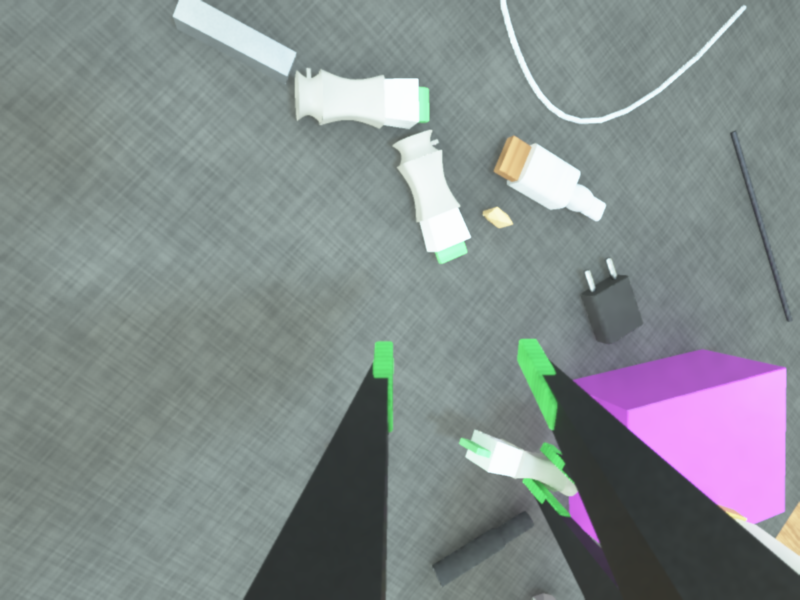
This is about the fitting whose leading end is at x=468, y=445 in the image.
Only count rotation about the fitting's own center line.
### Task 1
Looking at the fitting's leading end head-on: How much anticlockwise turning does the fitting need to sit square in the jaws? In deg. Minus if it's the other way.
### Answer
-15.0
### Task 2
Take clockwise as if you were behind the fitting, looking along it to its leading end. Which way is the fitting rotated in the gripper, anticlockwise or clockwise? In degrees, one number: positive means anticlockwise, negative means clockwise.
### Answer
-15.0
